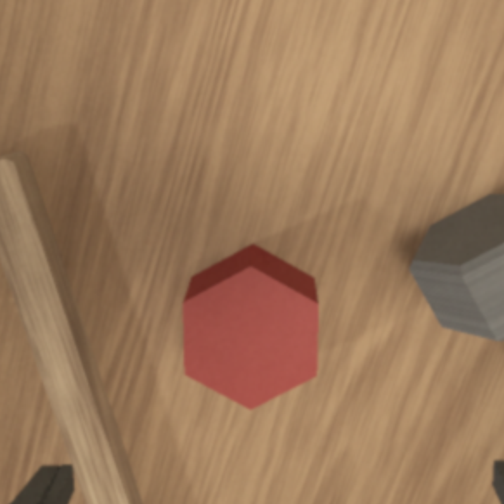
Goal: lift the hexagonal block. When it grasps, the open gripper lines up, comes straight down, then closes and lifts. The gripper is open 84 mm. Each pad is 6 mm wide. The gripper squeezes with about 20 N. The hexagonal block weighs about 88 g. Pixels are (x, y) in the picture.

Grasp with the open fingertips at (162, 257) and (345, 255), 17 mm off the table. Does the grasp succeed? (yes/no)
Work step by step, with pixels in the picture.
Way in: clear.
The fingers overlap it by 14 mm from their tips.
They meet a corner or a slope.
That's too steep for friction to hold.
Answer: no
